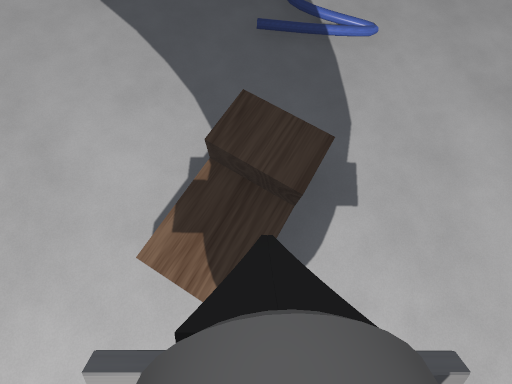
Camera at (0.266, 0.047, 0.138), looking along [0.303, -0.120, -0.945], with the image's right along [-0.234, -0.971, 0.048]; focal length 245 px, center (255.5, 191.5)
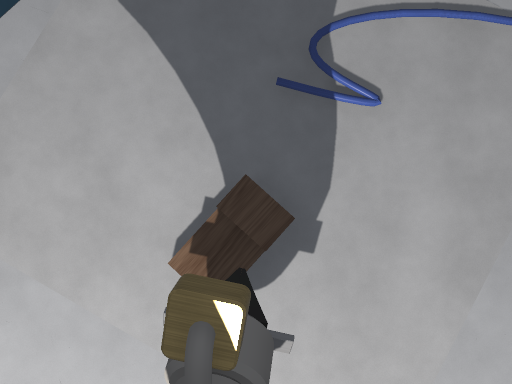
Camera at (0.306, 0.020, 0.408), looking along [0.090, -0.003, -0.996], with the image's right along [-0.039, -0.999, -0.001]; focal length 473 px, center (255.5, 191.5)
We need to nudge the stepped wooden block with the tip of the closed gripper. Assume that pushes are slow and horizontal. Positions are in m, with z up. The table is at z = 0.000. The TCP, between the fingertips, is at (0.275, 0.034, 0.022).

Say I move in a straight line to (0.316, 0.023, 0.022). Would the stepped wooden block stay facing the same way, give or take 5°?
No

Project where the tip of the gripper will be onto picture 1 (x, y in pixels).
(267, 165)

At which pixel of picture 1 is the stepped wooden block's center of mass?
(247, 189)

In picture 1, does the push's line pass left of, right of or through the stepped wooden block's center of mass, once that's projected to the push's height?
Right of it

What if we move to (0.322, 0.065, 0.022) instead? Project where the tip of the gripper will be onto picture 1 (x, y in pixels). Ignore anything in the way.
(184, 171)

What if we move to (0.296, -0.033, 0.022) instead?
(379, 178)

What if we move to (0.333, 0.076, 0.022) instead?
(159, 156)
